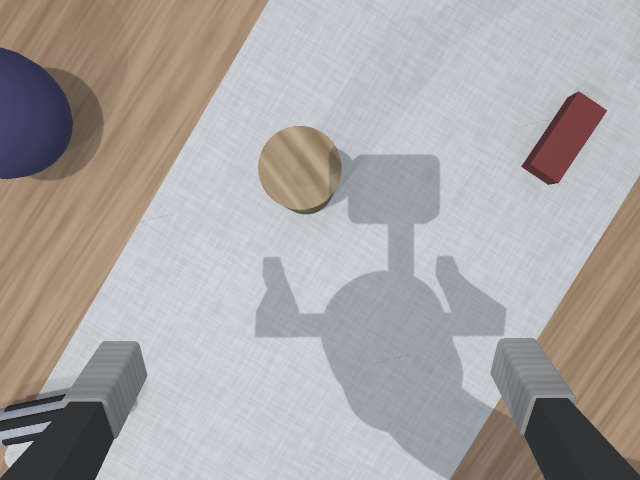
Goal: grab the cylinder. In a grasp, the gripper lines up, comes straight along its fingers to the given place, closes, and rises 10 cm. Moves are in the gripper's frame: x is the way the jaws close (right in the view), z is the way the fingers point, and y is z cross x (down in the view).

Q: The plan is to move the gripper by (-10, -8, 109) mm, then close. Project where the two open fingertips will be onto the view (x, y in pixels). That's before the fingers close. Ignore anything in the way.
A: (205, 184) and (391, 183)

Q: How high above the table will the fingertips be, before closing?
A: 52 mm

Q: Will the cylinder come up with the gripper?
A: Yes.

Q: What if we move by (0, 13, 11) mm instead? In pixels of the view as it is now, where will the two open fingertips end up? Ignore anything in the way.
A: (166, 366) and (471, 364)

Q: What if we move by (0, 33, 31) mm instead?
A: (194, 366) and (443, 364)

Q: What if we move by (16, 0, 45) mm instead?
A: (236, 267) and (489, 266)

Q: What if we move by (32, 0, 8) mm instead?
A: (271, 337) and (597, 334)
